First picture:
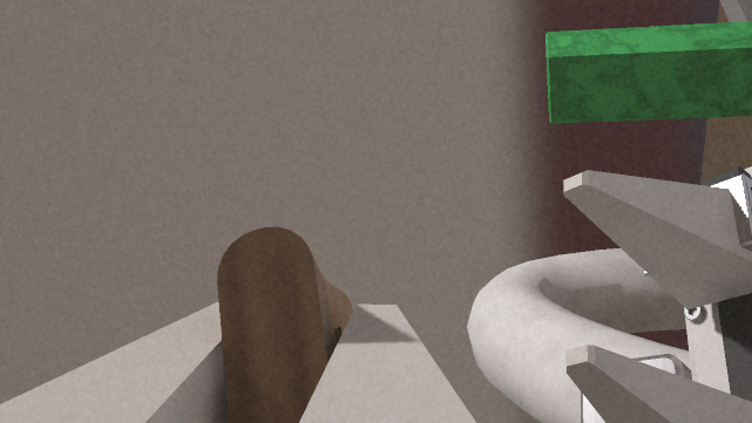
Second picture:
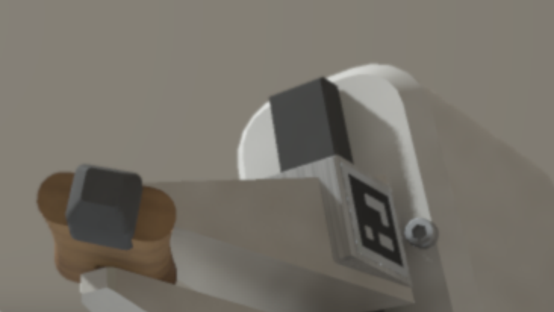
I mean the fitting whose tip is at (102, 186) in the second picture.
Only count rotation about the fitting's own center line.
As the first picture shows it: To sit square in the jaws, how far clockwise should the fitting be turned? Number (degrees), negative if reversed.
+13
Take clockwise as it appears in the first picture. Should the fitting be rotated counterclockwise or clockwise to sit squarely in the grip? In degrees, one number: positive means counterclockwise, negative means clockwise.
-13
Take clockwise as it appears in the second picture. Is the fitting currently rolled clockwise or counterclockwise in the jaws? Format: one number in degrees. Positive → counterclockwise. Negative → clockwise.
-13
